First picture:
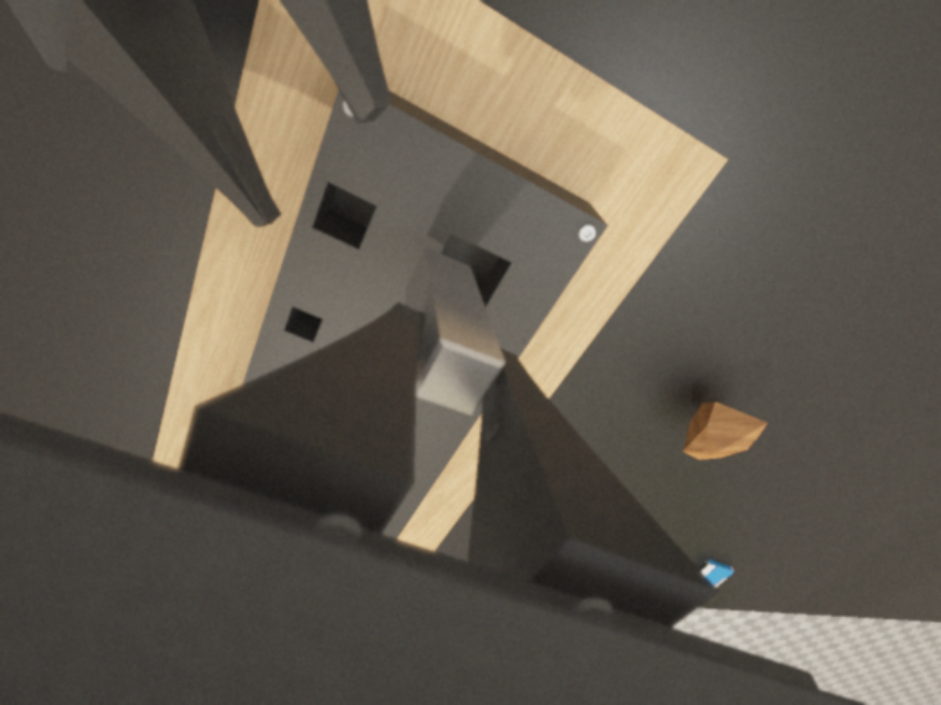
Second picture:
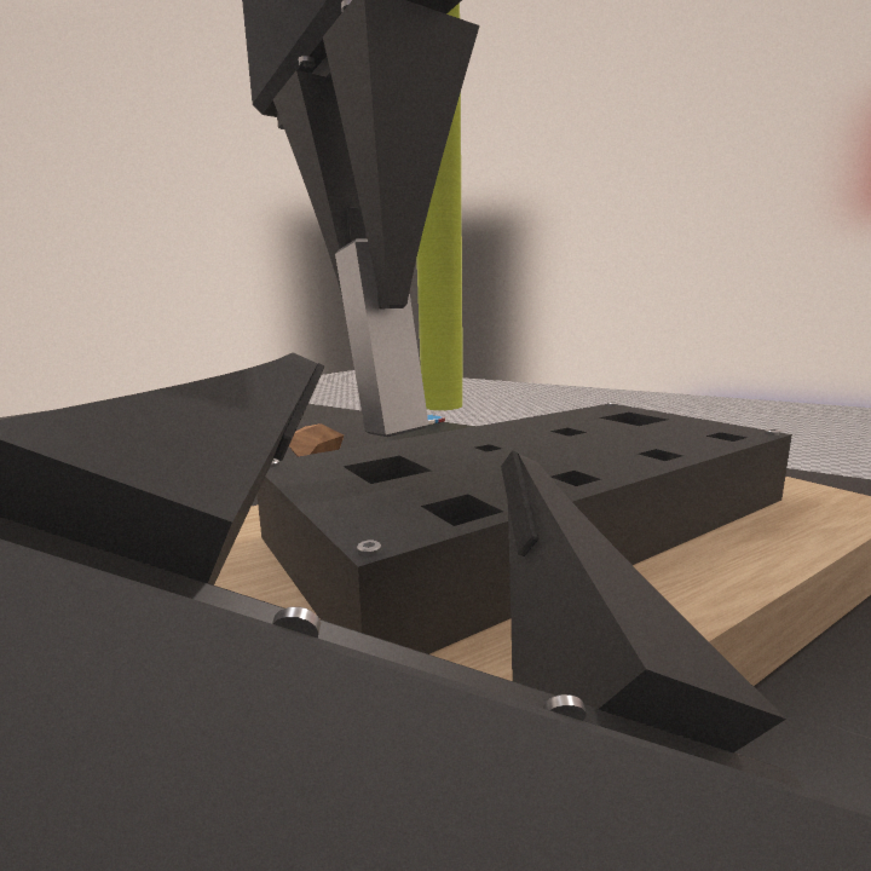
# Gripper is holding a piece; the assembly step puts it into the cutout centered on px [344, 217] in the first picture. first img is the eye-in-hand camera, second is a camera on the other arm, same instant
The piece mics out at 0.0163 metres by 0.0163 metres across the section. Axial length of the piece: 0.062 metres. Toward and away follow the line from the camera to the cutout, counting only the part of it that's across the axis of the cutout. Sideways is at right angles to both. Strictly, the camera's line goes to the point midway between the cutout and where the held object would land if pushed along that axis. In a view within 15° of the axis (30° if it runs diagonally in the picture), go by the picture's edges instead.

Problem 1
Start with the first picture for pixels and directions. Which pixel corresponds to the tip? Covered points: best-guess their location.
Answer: [436, 277]

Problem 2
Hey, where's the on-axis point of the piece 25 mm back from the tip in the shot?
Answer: [443, 310]

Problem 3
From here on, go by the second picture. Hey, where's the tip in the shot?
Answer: [396, 431]

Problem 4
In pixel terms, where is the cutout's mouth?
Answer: [461, 508]

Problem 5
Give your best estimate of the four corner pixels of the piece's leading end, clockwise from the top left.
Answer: [369, 433], [404, 425], [424, 428], [387, 437]

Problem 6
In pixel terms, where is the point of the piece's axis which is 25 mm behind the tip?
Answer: [385, 358]

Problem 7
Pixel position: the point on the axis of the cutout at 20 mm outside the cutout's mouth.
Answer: [461, 443]

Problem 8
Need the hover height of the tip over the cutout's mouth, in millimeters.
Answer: 16.7

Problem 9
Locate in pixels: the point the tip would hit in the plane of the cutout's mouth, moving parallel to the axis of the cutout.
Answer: [398, 477]

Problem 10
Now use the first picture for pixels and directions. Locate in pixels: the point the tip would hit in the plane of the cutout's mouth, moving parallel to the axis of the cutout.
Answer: [439, 258]

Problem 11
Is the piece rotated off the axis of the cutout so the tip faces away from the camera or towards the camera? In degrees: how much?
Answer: 4° away

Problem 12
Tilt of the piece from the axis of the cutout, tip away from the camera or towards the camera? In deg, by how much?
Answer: 4° away

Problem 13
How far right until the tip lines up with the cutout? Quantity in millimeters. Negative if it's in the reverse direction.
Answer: -36.0

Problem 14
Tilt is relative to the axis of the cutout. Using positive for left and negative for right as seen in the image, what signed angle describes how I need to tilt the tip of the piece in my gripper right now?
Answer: -7°

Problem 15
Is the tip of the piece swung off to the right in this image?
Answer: No.
